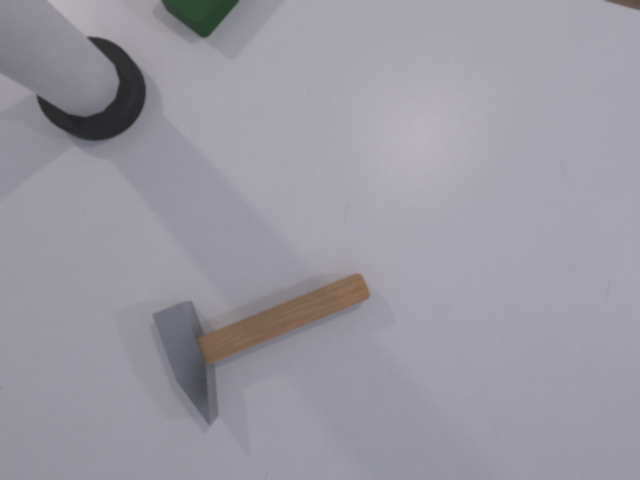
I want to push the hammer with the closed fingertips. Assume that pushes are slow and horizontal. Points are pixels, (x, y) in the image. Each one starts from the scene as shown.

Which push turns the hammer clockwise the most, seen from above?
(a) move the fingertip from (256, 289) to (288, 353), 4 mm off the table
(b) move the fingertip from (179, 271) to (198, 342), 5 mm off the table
(a)
